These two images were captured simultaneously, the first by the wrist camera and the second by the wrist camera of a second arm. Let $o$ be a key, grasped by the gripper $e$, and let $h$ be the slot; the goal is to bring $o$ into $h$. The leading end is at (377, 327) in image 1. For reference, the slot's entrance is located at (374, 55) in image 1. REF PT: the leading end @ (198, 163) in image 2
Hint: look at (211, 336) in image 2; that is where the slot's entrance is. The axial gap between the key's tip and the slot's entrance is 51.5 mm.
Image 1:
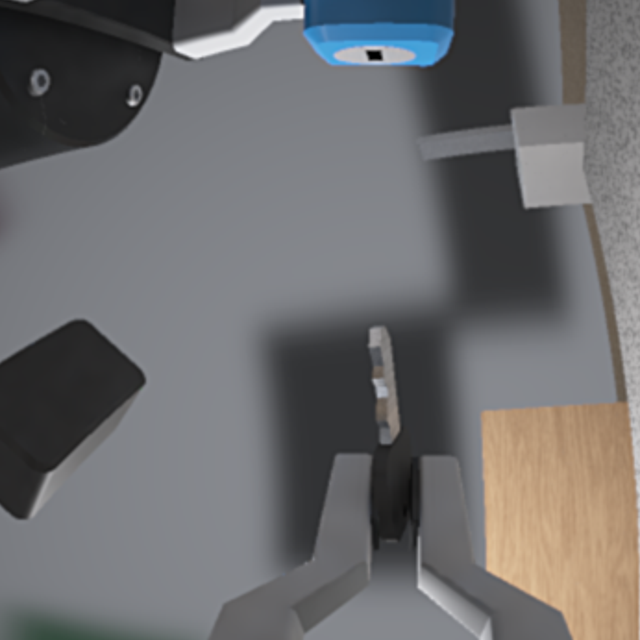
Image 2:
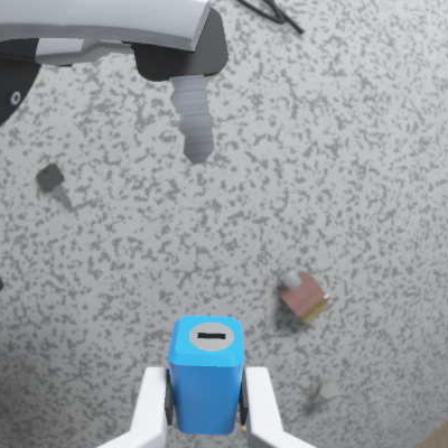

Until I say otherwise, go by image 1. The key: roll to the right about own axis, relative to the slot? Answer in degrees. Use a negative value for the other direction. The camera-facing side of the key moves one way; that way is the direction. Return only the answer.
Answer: -12
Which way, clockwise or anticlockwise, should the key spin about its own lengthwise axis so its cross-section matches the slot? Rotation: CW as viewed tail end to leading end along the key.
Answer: Clockwise
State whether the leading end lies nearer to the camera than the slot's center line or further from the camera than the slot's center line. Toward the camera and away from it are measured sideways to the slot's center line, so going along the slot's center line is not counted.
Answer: Nearer
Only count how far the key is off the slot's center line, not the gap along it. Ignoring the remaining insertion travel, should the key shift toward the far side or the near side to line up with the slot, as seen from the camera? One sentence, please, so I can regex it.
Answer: It should shift toward the far side.
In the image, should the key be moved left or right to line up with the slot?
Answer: Left
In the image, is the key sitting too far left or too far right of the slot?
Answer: Right
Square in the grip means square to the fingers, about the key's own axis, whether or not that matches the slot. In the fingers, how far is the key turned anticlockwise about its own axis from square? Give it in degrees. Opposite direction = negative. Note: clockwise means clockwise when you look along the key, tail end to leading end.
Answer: 13
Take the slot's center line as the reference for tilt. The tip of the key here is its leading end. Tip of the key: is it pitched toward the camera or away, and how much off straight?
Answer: Away, 8°
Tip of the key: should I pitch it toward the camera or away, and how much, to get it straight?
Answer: Toward, 8°
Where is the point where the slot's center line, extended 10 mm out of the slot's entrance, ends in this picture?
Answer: (373, 106)
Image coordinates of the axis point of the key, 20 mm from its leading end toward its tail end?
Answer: (388, 426)
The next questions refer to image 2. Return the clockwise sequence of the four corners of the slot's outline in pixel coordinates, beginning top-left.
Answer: (197, 332), (225, 333), (225, 339), (197, 338)
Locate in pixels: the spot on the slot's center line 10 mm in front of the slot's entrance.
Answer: (212, 309)
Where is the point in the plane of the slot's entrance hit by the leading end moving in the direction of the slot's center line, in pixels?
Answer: (200, 333)
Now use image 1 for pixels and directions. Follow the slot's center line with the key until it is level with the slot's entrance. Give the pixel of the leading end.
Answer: (381, 50)
